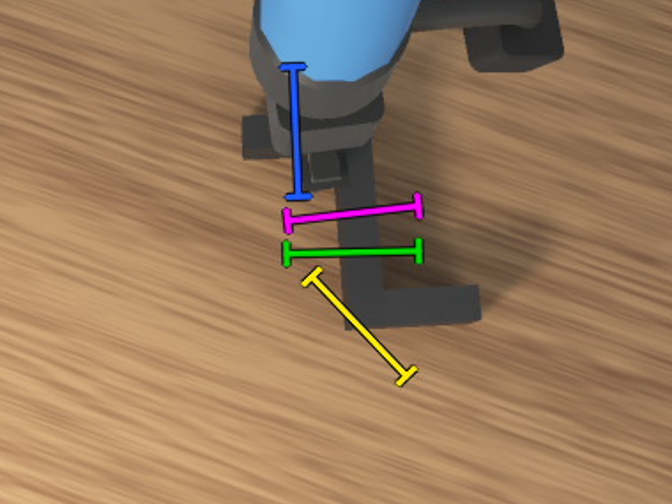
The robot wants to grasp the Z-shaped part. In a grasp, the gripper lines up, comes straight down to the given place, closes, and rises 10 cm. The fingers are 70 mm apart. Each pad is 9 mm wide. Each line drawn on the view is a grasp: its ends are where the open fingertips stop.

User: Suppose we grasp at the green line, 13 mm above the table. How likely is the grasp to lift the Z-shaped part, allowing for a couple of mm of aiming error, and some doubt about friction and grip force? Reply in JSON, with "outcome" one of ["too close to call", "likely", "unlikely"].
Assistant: {"outcome": "likely"}
